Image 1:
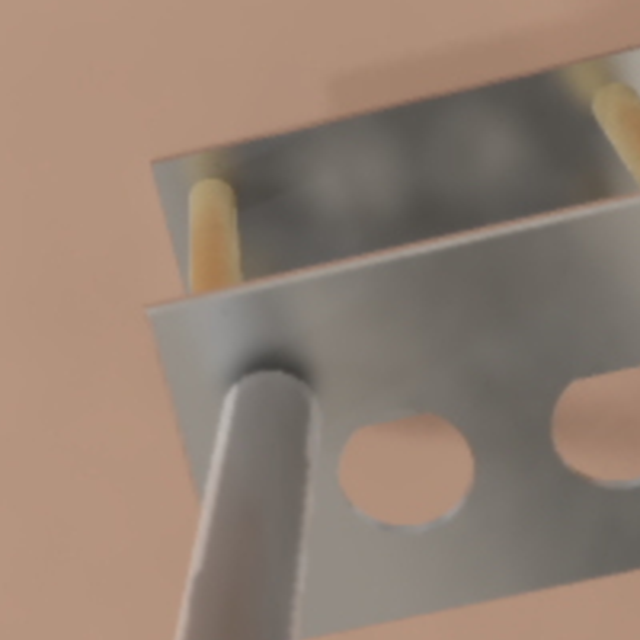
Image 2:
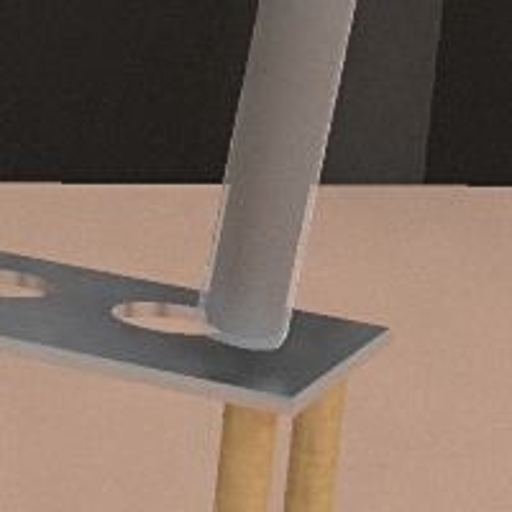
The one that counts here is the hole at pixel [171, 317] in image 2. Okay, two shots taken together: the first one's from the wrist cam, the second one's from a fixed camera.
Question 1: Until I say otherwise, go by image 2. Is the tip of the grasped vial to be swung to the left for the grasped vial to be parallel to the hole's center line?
No

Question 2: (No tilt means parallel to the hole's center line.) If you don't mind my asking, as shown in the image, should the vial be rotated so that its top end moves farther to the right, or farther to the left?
Its top end should move 5.3° farther to the left.

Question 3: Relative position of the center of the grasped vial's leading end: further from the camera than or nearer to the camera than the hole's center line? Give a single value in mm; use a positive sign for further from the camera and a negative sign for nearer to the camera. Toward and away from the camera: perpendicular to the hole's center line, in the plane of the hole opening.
-12.0

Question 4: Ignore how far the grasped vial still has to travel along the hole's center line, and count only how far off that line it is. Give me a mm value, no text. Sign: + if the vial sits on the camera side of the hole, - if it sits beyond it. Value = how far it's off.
12.0

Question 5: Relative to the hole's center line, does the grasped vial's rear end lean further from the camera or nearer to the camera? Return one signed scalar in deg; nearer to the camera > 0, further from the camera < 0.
3.1
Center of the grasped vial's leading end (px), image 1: (272, 411)
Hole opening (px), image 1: (405, 472)
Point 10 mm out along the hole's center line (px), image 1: (417, 525)
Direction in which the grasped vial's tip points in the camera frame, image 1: [0.17, -0.23, 0.96]
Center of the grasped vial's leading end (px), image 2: (239, 335)
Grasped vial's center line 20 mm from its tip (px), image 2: (280, 132)
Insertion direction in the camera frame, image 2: [-0.09, 0.99, 0.08]
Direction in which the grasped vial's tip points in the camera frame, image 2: [-0.17, 0.97, 0.14]
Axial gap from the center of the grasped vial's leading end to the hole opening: 2.0 mm
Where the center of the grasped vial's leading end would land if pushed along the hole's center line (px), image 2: (237, 355)
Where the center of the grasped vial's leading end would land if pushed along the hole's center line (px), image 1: (271, 401)
